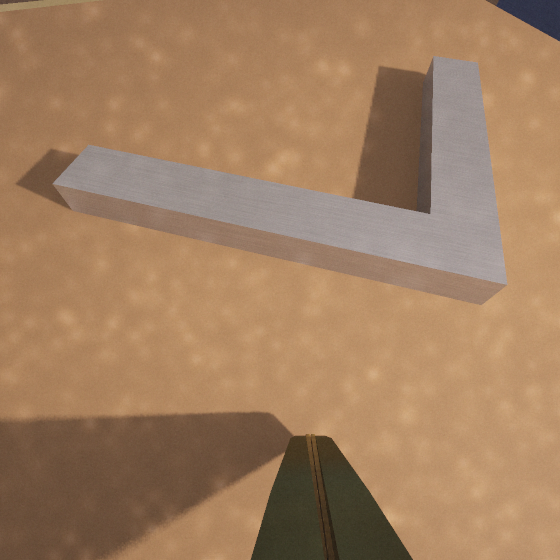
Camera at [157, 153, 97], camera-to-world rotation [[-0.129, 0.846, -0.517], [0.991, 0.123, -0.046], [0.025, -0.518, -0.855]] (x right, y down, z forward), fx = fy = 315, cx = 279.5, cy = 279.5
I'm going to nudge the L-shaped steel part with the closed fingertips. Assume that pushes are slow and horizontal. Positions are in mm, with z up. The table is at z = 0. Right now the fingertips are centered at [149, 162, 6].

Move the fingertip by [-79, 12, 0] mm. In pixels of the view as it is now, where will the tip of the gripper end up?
[356, 219]

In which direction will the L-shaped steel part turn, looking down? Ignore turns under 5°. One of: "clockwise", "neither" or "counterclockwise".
neither

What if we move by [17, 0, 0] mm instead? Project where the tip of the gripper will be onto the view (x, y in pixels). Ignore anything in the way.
[303, 524]

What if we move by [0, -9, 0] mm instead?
[274, 437]

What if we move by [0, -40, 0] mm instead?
[160, 420]
